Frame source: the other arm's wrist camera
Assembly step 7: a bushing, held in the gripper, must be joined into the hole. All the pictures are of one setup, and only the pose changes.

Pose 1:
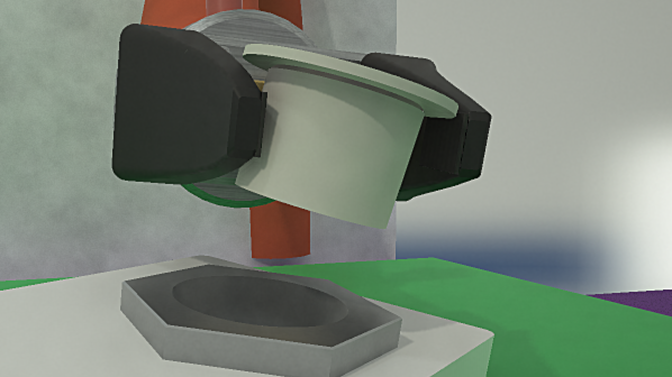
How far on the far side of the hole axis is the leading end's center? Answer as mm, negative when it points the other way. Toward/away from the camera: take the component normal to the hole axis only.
3
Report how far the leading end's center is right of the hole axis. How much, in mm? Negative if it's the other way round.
8
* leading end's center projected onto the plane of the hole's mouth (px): (297, 300)

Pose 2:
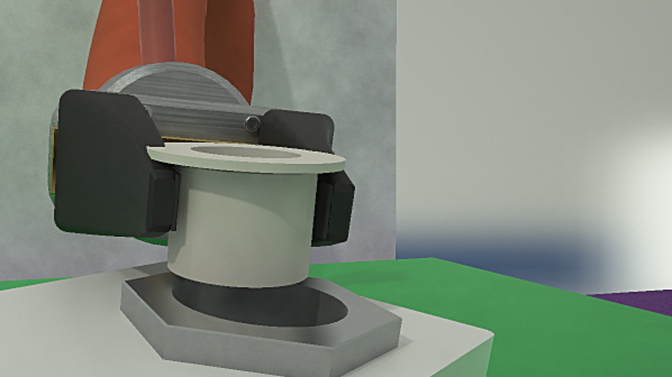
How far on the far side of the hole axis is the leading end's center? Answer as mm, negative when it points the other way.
15
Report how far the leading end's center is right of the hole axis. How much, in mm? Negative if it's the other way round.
-6
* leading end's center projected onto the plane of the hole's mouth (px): (236, 279)

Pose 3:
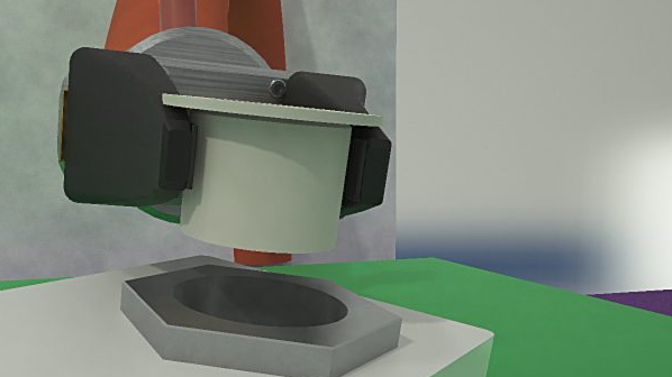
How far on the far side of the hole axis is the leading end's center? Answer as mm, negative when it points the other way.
1
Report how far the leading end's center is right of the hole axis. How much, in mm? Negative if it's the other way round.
-2
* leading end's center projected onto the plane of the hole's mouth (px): (250, 296)

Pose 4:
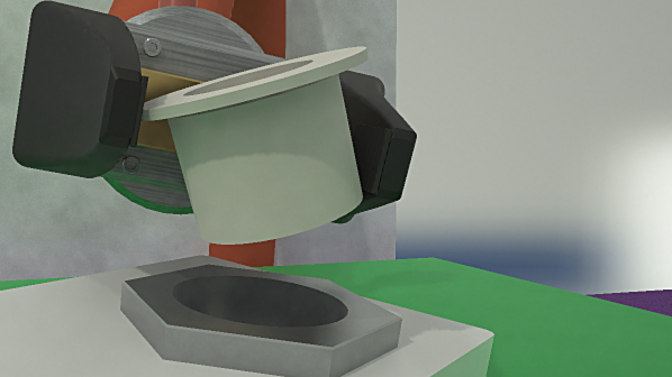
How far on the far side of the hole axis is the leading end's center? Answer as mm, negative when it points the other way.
-7
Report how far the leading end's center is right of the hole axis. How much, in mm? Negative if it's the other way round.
2
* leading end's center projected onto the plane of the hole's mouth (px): (268, 309)

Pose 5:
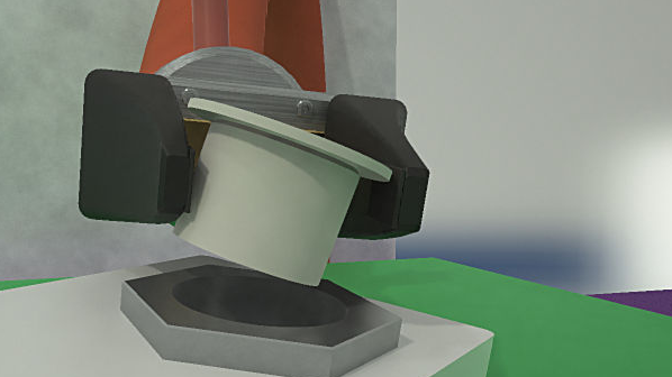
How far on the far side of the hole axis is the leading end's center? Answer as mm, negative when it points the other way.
1
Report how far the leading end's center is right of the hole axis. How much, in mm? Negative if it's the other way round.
-4
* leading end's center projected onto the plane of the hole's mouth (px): (241, 295)

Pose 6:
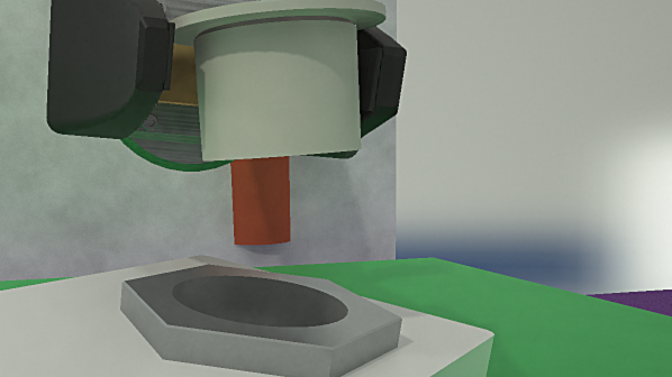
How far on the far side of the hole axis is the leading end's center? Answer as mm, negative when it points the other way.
3
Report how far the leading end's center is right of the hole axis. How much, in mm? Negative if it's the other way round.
1
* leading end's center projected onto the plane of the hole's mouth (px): (264, 295)

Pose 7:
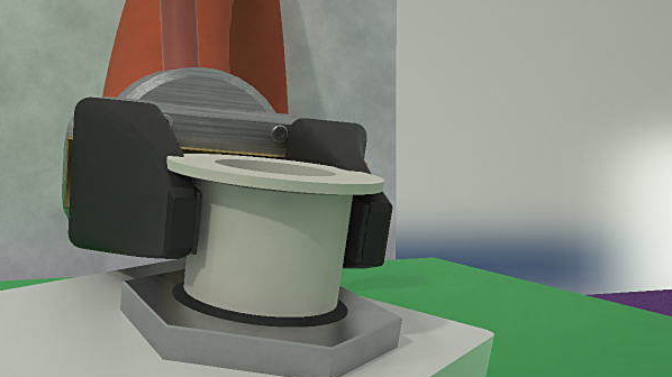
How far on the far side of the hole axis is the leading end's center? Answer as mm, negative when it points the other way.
0
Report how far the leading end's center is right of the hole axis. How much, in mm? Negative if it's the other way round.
0
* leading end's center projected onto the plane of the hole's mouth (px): (259, 298)

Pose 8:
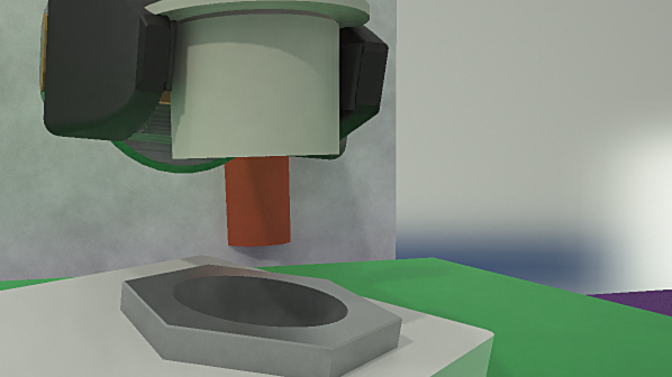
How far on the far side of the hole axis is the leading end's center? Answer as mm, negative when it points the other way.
-5
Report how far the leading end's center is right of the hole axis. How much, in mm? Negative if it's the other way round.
-4
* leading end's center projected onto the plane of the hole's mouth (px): (239, 302)
